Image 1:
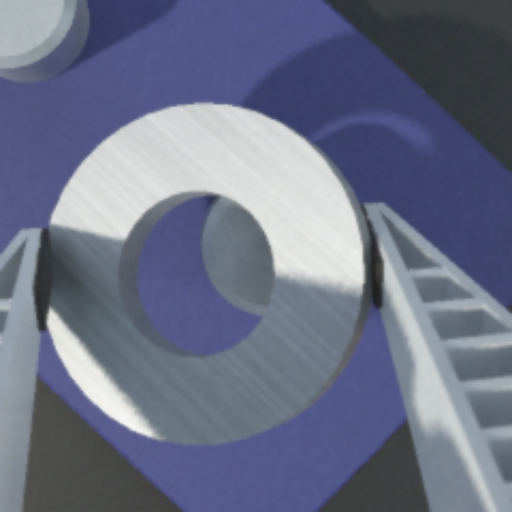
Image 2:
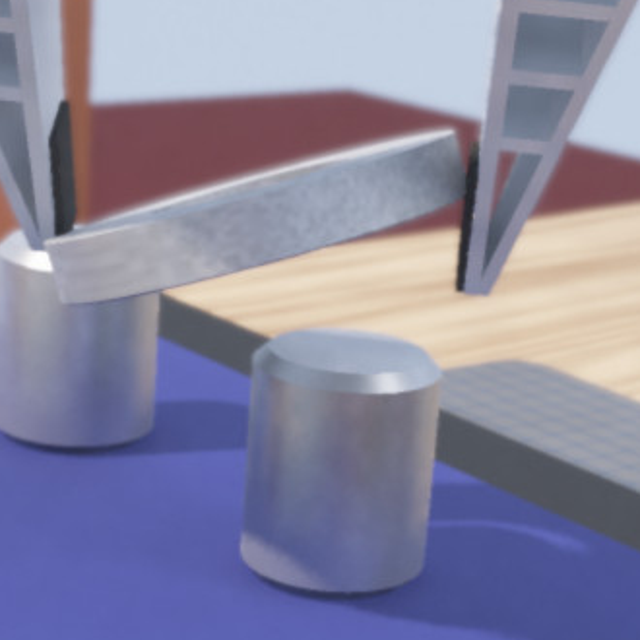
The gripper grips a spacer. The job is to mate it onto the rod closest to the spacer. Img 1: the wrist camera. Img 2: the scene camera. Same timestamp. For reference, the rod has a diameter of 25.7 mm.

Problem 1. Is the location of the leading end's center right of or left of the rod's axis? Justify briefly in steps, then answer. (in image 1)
Leading end at (211, 274), rod at (273, 245)
Gap along the axis ≈ 14.0 mm
Pushed straight on, it lands at (209, 269)
Its miss has a component of 64.0 px left
Scale that way ≈ 5.6 px/mm
Offset = 64.0 / 5.6 = 11.4 mm
So: left
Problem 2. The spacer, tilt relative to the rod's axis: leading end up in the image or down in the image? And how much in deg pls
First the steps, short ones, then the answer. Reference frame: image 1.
Leading end at (211, 274)
10 mm back along its center line: (190, 273)
If it were straight, that would be at (212, 279)
The difference has a component of 5.7 px up in the image
At about 6.31 px/mm, that's 5.7 / 6.31 = 0.9 mm
Its back end leans asin(0.9 / 10) = 5° that way, so its leading end points down in the image
So: down, 5 degrees
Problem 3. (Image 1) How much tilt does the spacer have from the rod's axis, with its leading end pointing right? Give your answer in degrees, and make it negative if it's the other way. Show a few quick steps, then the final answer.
Leading end at (211, 274)
10 mm back along its center line: (190, 273)
If it were straight, that would be at (212, 279)
The difference has a component of 22.2 px left
At about 6.34 px/mm, that's 22.2 / 6.34 = 3.5 mm
Its back end leans asin(3.5 / 10) = 20° that way, so its leading end points right
So: +20
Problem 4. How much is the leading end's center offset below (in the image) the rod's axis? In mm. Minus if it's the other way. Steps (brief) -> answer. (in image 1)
Leading end at (211, 274), rod at (273, 245)
Gap along the axis ≈ 14.0 mm
Pushed straight on, it lands at (209, 269)
Its miss has a component of 22.3 px down in the image
Scale that way ≈ 5.6 px/mm
Offset = 22.3 / 5.6 = 4.0 mm
So: +4.0
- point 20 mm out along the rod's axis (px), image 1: (282, 251)
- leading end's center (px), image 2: (267, 245)
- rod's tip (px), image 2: (348, 350)
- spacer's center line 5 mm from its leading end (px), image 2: (256, 208)
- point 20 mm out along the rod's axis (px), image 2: (360, 204)
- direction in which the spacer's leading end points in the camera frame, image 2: [0.25, 0.94, 0.21]
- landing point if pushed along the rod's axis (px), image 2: (260, 348)
